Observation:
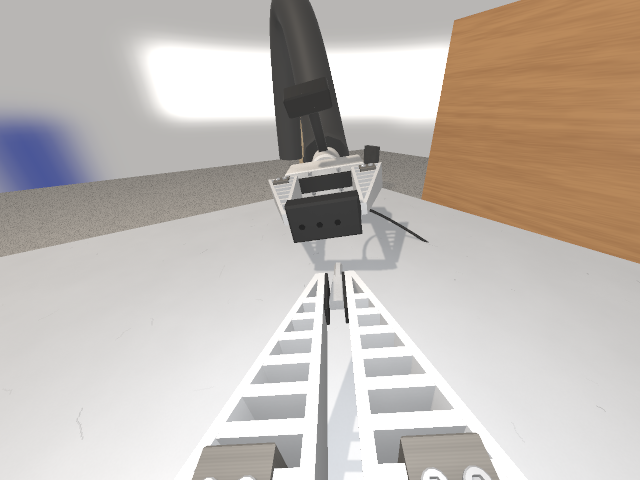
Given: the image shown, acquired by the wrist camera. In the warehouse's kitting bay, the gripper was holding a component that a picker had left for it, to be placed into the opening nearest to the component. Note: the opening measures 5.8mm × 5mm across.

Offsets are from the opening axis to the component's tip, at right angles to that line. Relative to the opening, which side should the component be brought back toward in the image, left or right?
Right

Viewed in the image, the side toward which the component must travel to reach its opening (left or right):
Right

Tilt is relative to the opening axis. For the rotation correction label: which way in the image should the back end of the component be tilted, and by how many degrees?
Right, 4°
